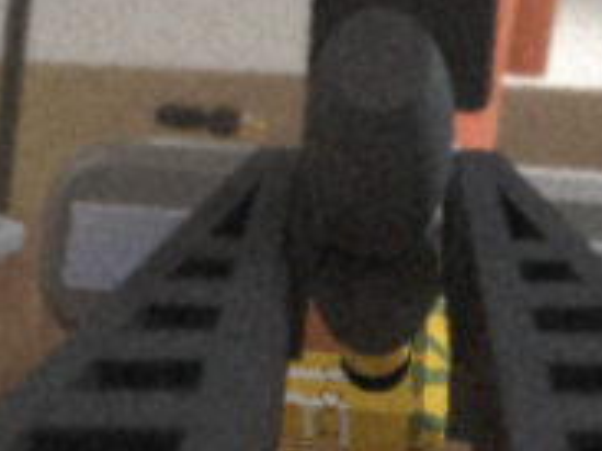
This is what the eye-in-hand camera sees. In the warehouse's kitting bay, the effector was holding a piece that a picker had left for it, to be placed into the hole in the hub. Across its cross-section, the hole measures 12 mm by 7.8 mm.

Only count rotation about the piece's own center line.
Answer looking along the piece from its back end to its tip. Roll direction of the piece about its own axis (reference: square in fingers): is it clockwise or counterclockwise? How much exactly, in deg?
clockwise, 3°

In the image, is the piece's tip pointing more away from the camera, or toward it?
away
